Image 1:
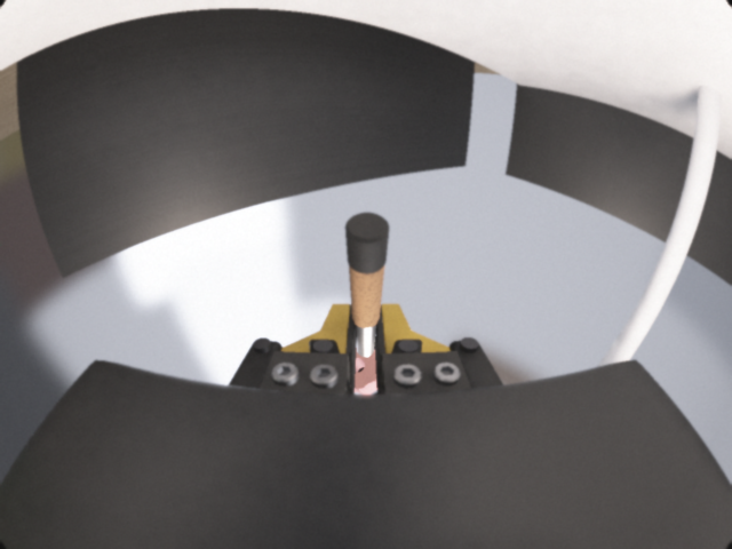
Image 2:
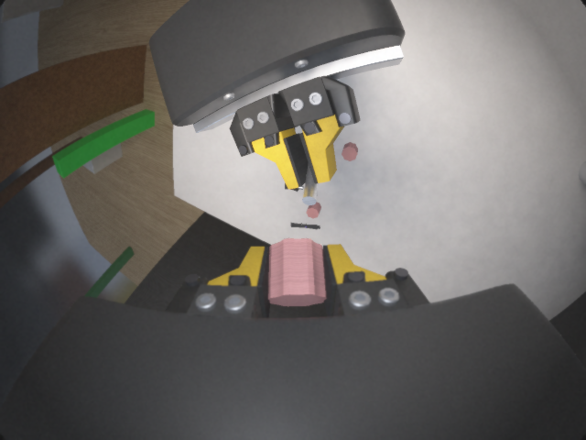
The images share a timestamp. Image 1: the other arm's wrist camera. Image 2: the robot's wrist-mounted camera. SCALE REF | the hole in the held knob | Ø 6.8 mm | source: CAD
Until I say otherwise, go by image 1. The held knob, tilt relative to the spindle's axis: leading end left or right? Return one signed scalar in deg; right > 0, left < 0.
-9
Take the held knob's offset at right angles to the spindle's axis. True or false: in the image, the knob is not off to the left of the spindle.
False
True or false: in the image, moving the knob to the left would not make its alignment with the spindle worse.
False
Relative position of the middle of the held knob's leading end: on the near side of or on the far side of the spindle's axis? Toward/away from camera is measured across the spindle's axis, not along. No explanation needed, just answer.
far side
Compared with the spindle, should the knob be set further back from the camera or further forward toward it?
Further forward
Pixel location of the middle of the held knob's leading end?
(357, 365)
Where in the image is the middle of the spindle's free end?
(365, 348)
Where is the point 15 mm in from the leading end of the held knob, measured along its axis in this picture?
(362, 372)
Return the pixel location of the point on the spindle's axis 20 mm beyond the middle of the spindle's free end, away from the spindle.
(365, 364)
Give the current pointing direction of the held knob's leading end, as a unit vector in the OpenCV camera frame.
[-0.15, -0.52, -0.84]
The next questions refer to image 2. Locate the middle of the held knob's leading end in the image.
(295, 249)
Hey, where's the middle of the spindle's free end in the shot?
(309, 201)
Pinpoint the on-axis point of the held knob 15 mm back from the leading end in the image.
(296, 285)
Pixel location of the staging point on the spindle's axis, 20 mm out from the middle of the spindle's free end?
(303, 239)
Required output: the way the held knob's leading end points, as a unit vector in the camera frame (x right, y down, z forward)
[-0.02, -0.84, 0.54]
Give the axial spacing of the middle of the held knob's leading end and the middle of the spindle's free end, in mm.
23.8 mm
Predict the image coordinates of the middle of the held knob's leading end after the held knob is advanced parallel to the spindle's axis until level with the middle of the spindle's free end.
(303, 203)
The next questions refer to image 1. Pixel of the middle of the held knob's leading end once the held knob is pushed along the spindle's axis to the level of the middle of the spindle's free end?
(356, 346)
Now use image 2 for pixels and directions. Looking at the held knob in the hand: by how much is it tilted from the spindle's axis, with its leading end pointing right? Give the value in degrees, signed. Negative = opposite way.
-10
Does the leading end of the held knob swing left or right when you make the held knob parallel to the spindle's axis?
right
